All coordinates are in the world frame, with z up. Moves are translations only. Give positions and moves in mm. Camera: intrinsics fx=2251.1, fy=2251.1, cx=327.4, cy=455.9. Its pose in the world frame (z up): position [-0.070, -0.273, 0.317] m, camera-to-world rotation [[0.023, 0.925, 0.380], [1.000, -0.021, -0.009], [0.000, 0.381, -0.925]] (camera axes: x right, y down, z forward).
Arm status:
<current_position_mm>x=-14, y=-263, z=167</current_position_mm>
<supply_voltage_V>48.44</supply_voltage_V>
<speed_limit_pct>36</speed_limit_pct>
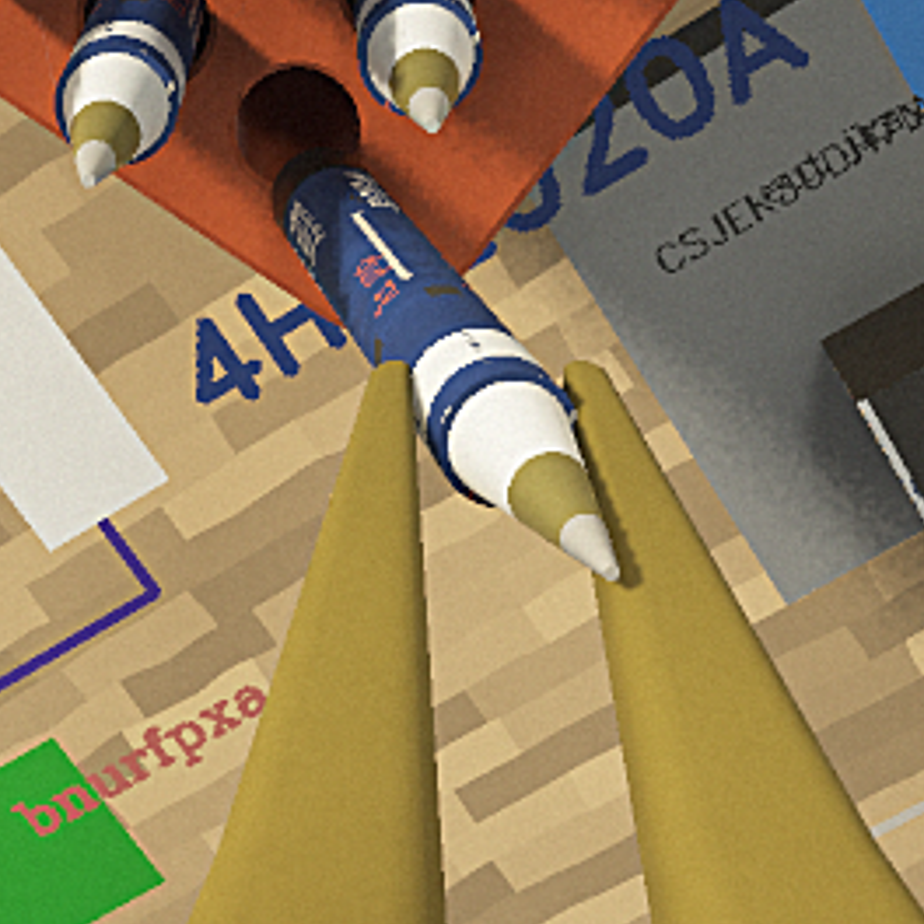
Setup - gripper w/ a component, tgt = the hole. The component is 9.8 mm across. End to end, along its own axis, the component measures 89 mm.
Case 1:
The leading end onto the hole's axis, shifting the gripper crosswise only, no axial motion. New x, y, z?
x=-20, y=-265, z=167

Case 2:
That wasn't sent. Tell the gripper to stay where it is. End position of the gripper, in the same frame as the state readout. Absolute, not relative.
x=-14, y=-263, z=167
